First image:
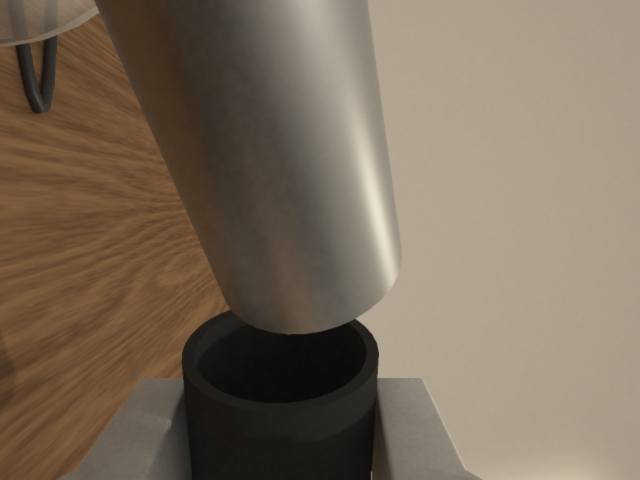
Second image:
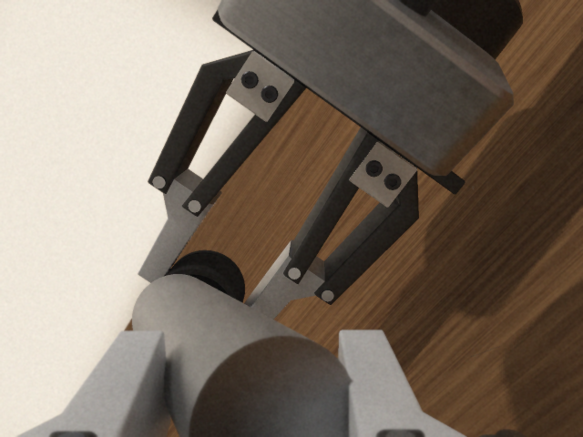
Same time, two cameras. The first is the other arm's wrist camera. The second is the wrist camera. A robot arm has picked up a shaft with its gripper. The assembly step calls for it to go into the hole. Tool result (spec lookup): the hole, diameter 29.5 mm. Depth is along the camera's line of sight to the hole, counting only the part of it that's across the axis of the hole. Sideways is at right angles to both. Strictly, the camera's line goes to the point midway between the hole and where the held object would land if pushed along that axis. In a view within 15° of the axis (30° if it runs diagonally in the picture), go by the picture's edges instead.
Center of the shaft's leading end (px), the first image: (309, 261)
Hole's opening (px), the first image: (281, 348)
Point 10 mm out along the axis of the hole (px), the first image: (280, 297)
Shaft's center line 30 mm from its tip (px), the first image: (262, 91)
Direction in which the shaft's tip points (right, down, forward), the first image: [0.19, 0.73, 0.66]
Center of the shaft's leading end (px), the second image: (176, 316)
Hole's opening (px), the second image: (193, 313)
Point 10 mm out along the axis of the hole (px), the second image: (188, 322)
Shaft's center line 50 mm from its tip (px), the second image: (208, 350)
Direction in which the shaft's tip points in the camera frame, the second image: [-0.35, 0.00, 0.94]
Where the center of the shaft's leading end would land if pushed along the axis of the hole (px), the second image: (185, 300)
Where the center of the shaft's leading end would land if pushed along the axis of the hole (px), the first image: (309, 356)

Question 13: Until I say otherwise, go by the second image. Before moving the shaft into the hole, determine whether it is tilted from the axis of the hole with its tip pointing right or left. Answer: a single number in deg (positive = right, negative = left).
-13

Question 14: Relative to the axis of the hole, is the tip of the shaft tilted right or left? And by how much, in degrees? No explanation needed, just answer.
Left, 13°

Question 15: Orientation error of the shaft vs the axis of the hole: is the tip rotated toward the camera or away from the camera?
Away

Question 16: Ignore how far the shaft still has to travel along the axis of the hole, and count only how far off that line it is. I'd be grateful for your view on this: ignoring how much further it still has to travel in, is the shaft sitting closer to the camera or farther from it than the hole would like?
closer

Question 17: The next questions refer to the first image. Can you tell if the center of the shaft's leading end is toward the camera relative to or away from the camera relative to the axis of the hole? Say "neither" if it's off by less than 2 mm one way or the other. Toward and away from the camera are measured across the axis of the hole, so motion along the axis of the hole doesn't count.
Toward

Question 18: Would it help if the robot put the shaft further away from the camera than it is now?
Yes

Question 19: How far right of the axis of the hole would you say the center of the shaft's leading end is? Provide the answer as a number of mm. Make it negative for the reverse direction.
5

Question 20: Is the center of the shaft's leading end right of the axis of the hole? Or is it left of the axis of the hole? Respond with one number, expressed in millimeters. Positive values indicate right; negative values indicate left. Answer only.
5
